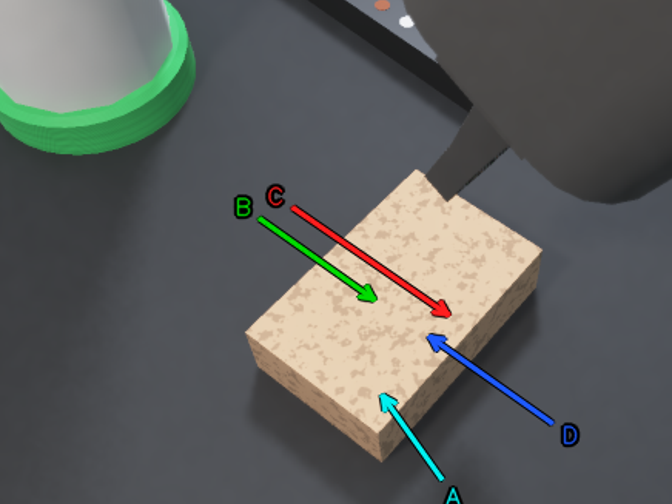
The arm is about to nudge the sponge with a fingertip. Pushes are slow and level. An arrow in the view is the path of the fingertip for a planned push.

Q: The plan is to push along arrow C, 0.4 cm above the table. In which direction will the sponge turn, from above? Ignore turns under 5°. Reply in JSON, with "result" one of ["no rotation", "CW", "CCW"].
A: {"result": "CW"}
